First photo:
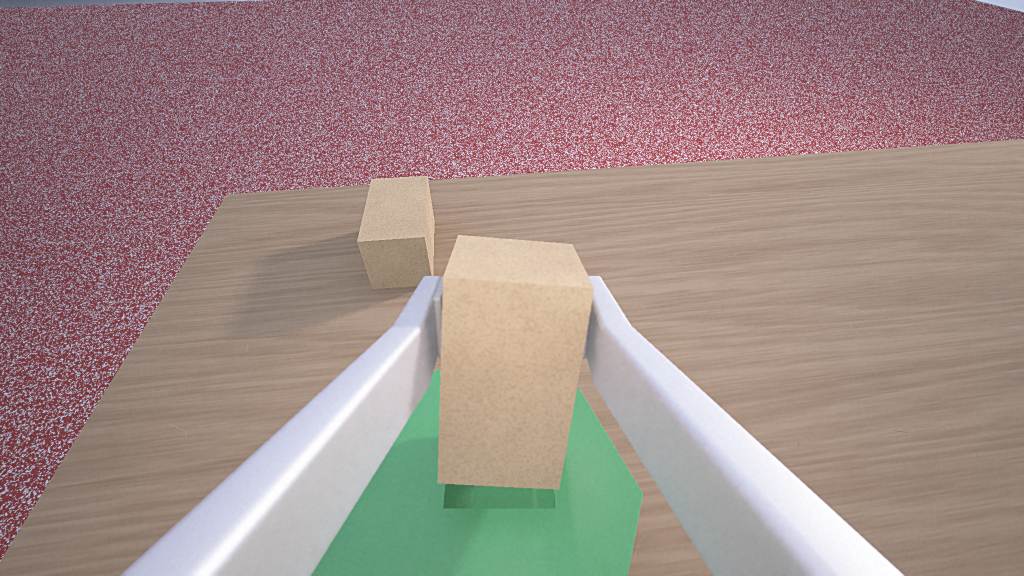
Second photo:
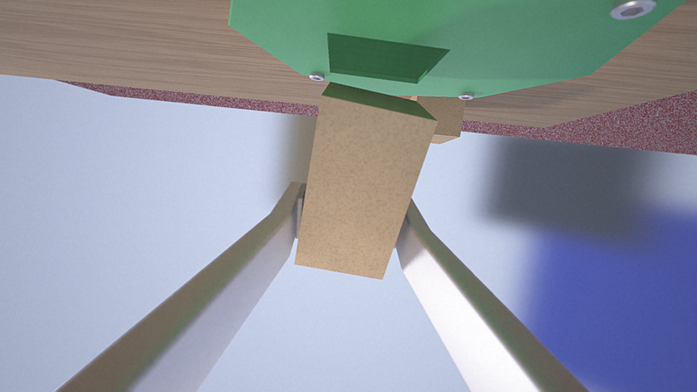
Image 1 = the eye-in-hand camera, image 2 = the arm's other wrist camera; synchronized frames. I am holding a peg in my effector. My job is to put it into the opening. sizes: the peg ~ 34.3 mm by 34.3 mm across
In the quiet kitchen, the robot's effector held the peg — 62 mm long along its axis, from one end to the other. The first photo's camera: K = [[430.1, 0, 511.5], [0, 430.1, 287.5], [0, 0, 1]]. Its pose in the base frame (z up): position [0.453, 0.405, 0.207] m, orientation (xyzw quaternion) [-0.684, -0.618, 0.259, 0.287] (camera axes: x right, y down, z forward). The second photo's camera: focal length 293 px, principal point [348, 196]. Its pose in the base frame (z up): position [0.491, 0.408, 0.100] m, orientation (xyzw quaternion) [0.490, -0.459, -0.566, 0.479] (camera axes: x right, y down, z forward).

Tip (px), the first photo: [499, 442]
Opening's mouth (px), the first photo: [500, 453]
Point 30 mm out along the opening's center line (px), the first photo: [498, 408]
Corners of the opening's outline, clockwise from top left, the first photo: [453, 407], [548, 407], [555, 508], [442, 508]
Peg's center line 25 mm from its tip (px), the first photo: [505, 376]
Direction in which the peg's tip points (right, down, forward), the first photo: [-0.09, 0.92, 0.39]
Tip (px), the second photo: [376, 98]
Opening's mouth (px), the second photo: [380, 63]
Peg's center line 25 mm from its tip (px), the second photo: [360, 166]
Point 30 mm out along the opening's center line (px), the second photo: [369, 151]
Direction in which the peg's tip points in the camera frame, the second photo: [0.21, -0.87, -0.45]
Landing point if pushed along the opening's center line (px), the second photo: [381, 60]
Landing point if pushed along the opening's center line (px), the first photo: [500, 459]
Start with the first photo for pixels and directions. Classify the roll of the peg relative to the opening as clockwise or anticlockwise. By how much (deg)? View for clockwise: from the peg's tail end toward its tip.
0°
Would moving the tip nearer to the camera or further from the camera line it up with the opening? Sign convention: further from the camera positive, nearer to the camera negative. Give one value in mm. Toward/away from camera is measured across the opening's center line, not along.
1.9
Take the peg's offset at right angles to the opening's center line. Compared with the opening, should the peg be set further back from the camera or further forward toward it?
Further back
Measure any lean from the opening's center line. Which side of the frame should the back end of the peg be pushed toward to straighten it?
Left
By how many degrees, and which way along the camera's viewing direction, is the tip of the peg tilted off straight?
21° toward the camera
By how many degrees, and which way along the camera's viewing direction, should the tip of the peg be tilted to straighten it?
21° away from the camera
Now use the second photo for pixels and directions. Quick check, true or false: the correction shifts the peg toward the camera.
False
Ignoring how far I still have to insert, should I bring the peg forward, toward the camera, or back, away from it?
I should bring it back.
